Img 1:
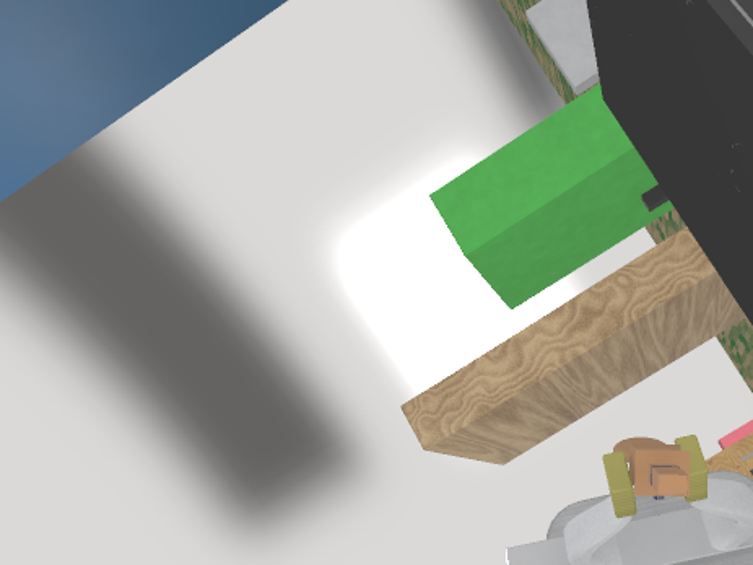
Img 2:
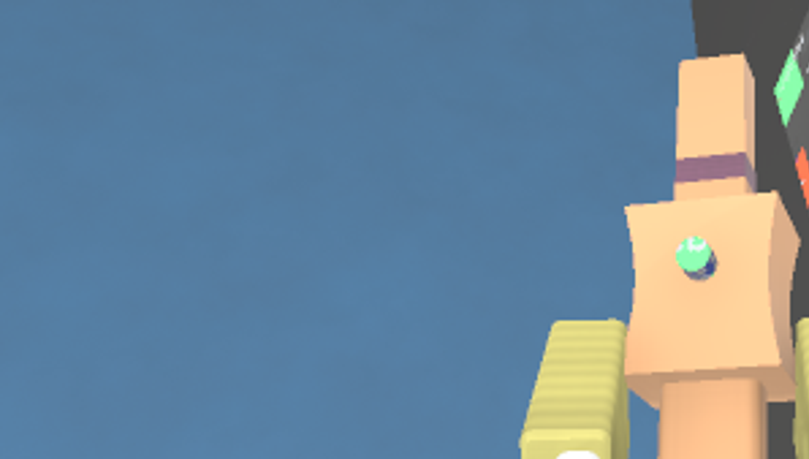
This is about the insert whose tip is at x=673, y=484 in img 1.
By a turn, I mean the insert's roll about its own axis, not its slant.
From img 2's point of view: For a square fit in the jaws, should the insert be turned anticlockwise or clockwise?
Clockwise
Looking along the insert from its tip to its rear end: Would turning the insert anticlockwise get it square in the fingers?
Yes
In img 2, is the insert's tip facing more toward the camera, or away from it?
Away
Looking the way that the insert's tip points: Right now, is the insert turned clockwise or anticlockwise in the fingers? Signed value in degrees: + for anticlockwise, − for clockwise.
14
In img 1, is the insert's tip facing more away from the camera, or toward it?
Toward
